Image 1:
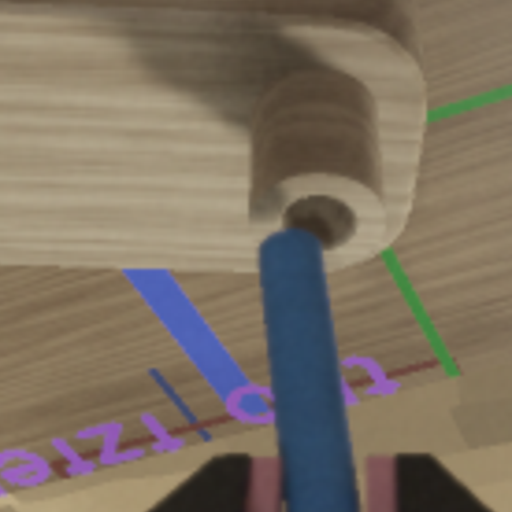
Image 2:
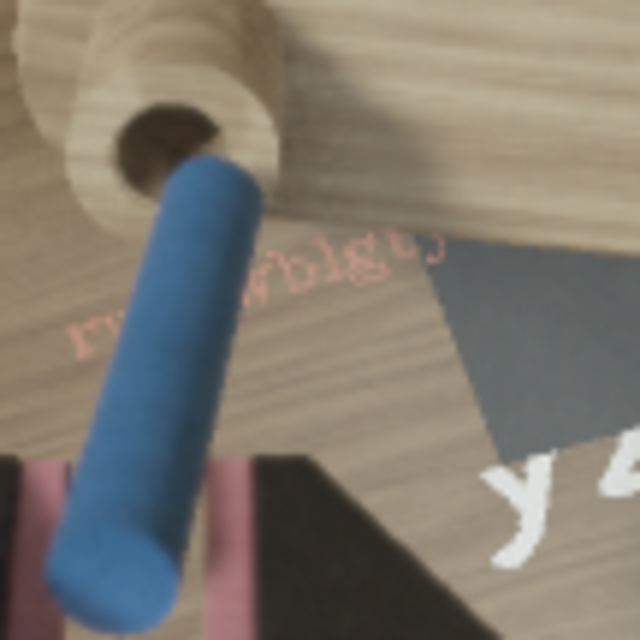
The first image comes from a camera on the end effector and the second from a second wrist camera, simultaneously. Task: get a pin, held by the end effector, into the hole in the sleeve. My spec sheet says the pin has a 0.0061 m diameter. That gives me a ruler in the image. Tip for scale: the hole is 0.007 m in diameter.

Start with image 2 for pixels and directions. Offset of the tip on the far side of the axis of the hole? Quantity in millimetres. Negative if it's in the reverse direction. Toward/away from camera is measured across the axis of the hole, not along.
0
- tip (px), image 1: (289, 251)
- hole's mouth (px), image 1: (317, 223)
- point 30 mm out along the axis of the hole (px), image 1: (324, 484)
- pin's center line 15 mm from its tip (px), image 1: (305, 375)
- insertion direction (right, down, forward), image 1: [-0.02, -0.72, 0.69]
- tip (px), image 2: (213, 201)
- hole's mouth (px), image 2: (172, 158)
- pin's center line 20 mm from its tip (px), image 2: (164, 384)
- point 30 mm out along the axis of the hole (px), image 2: (138, 435)
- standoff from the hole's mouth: 4 mm
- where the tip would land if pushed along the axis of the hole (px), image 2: (216, 169)
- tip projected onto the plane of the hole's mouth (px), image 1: (289, 219)

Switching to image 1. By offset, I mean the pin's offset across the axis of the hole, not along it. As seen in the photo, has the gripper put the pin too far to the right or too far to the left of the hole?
It has put it too far to the left.

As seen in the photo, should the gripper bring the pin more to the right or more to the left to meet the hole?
It should bring it more to the right.

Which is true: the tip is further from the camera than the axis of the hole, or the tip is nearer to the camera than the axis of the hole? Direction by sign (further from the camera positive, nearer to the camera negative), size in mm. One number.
-1
